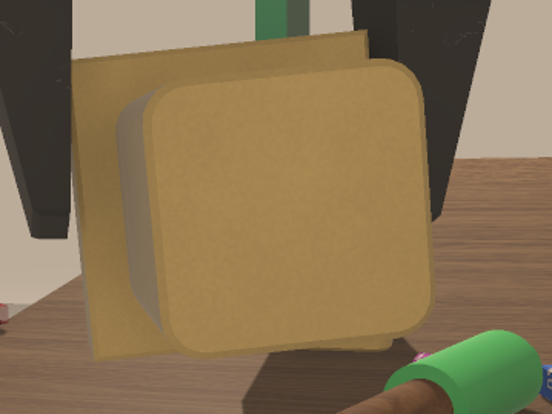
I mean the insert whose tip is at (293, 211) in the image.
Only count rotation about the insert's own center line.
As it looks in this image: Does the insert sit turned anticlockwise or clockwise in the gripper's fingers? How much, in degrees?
7° anticlockwise
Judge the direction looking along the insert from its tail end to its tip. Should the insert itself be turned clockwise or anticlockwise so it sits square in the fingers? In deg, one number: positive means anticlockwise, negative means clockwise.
+7
